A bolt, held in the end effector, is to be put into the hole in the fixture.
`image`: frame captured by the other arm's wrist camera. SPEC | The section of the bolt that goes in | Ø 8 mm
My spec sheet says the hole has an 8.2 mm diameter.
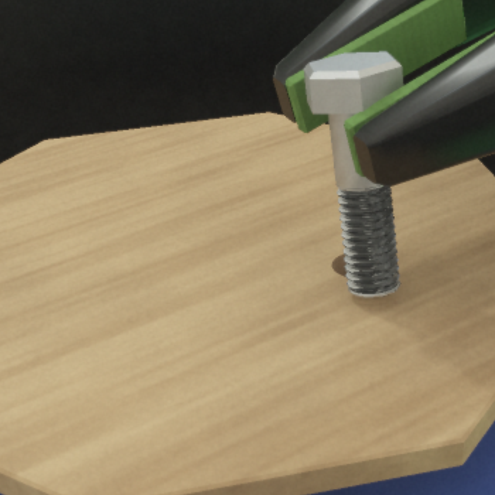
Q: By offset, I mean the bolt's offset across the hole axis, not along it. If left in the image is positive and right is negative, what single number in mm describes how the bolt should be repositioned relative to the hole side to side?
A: +2.4 mm

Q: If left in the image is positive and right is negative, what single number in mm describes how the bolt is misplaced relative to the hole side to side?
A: -2.4 mm

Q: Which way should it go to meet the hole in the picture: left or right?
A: Left

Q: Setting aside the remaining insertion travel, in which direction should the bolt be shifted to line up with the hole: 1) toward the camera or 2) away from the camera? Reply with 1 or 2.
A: 2

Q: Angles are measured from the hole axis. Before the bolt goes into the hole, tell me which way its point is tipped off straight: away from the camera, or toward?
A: Toward

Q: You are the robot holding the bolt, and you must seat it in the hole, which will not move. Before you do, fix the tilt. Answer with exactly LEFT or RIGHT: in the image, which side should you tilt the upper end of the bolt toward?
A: RIGHT

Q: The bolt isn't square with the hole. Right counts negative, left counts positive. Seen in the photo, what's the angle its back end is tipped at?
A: 6°
